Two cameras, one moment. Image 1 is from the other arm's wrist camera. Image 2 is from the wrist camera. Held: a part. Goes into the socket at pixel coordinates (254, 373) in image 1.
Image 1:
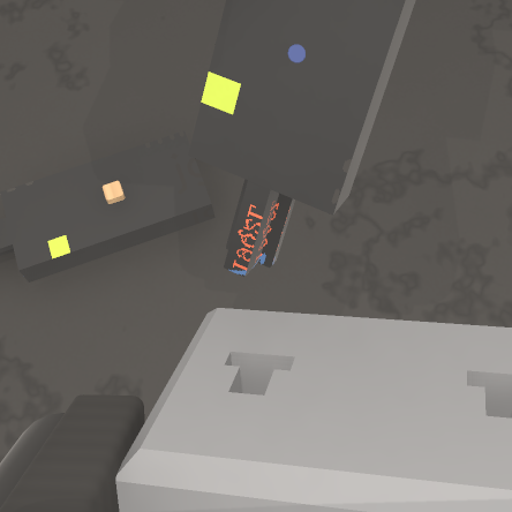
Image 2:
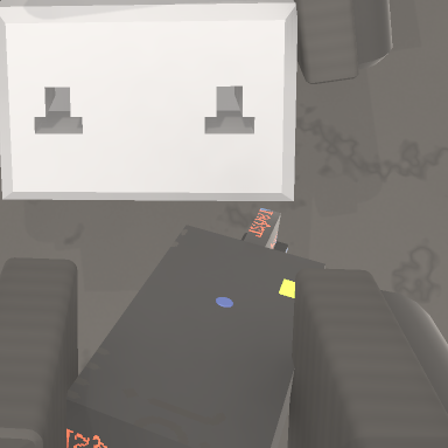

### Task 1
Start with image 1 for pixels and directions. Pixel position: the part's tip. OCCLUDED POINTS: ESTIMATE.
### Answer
(243, 262)
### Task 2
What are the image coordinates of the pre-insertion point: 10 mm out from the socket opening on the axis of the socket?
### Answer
(249, 295)
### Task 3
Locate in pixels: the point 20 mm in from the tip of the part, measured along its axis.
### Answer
(283, 127)
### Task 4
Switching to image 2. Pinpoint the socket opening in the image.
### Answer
(229, 110)
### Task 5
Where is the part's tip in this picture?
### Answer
(268, 229)
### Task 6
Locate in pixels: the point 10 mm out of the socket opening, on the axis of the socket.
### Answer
(235, 129)
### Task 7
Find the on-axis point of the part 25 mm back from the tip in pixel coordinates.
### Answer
(230, 307)
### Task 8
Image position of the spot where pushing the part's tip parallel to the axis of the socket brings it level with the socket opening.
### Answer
(264, 217)
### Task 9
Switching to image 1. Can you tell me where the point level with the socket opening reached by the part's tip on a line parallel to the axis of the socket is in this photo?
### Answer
(245, 293)
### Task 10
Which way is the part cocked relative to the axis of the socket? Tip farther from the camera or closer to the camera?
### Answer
farther
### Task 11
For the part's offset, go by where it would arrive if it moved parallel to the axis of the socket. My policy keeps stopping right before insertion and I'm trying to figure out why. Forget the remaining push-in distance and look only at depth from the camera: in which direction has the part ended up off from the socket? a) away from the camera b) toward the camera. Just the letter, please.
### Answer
a
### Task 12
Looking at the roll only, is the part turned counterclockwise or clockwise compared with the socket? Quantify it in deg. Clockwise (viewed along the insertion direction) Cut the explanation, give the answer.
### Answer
7.9 deg clockwise
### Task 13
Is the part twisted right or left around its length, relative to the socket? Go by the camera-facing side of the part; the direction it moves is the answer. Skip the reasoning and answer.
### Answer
left
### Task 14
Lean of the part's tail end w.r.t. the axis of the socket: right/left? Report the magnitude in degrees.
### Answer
17.8 deg right
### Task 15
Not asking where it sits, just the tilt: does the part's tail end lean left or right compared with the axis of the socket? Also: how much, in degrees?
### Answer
17.8 deg right
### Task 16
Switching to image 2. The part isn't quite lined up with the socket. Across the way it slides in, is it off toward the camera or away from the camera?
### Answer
away
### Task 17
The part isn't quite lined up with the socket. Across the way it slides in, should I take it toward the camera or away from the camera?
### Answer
toward
